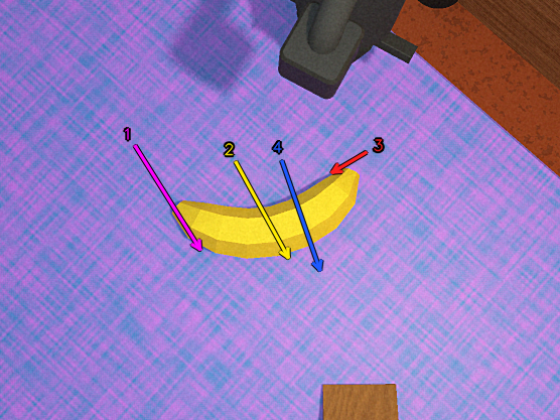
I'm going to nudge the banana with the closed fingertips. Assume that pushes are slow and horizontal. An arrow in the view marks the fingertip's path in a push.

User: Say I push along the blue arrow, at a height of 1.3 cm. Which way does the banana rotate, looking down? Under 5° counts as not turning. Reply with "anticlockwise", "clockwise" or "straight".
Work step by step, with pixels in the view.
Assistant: The push goes from (282, 161) to (319, 269).
In the view, it goes mostly down.
The center of mass is at (271, 221).
The push's line passes right of the center of mass.
Pushing down, right of the center of mass, turns it clockwise.
Answer: clockwise
